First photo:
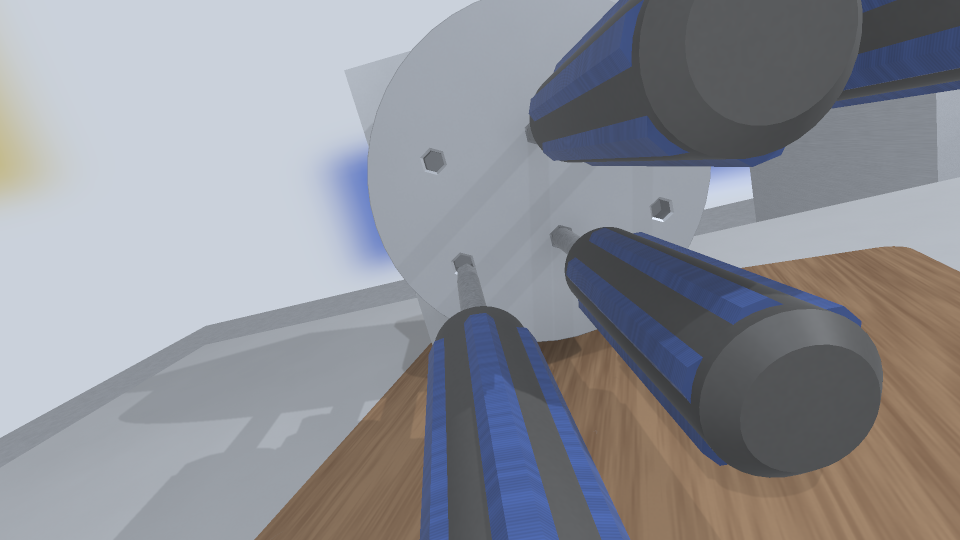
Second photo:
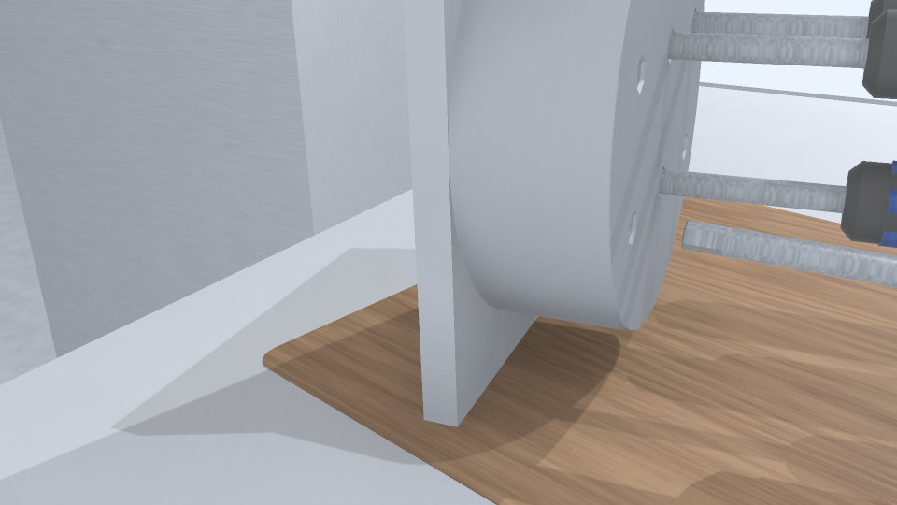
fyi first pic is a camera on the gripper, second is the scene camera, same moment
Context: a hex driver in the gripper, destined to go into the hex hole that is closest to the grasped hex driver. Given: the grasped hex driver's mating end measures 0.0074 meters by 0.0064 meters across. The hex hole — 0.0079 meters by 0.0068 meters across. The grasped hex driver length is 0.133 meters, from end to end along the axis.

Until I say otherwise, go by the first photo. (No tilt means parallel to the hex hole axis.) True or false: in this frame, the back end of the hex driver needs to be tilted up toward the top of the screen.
True

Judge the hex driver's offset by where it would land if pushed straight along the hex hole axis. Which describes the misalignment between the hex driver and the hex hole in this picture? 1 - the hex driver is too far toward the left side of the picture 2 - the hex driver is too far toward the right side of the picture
2

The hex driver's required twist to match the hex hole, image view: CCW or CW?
CCW

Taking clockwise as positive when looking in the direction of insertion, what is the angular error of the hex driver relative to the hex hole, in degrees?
15°

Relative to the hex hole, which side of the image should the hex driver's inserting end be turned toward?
Right

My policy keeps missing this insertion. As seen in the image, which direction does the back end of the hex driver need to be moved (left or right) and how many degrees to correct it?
Left, 2 degrees
